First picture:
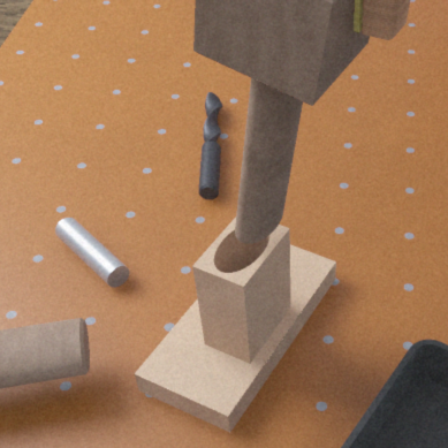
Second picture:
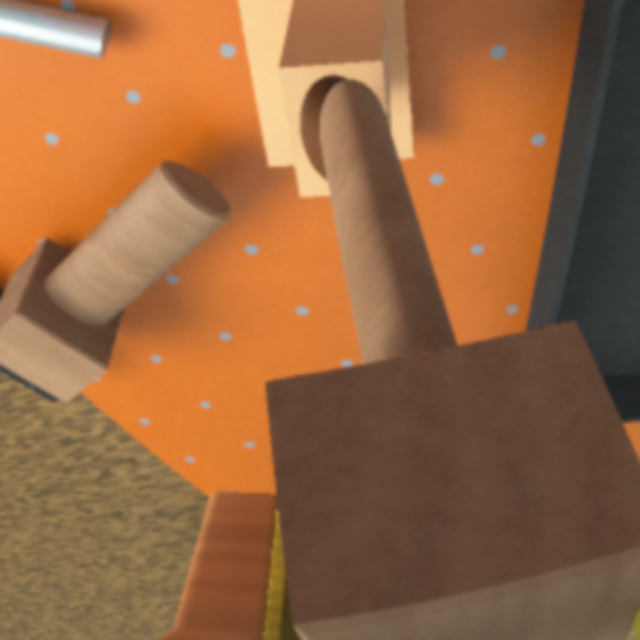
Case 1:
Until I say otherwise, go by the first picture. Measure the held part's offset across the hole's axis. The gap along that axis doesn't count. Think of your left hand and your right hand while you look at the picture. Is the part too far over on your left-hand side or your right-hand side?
It's too far over on the right-hand side.
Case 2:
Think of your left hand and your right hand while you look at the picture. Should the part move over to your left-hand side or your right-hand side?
It should move over to the left-hand side.
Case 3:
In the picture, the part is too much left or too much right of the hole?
Too much right
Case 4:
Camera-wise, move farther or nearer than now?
Nearer
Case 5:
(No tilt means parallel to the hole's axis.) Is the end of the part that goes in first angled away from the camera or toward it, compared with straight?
away
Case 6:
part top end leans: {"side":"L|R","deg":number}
{"side":"R","deg":8}
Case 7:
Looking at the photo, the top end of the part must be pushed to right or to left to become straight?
left
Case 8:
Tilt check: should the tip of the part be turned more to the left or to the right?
right
